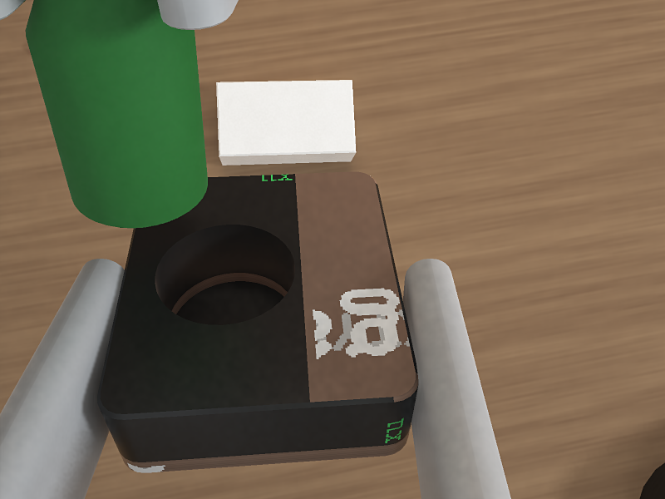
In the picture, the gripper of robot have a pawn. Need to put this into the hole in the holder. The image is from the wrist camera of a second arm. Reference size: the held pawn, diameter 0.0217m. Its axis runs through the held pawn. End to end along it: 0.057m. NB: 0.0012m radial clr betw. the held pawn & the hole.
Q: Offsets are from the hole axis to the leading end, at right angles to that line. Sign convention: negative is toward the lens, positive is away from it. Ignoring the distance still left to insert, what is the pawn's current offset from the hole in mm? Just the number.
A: 9

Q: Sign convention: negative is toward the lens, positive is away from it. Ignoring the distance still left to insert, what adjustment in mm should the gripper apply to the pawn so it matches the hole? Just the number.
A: -9

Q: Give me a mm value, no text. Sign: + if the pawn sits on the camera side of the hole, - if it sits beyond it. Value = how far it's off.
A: -9

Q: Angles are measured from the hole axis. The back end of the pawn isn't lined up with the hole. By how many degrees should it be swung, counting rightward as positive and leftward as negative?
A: -3°

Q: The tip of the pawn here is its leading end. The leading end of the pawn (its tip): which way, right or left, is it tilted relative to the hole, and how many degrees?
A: Left, 3°

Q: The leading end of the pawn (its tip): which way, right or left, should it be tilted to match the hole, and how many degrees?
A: Right, 3°

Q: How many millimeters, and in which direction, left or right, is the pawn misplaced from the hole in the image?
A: 11 mm, left

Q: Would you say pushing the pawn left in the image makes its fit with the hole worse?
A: Yes

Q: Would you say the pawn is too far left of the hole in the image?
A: Yes
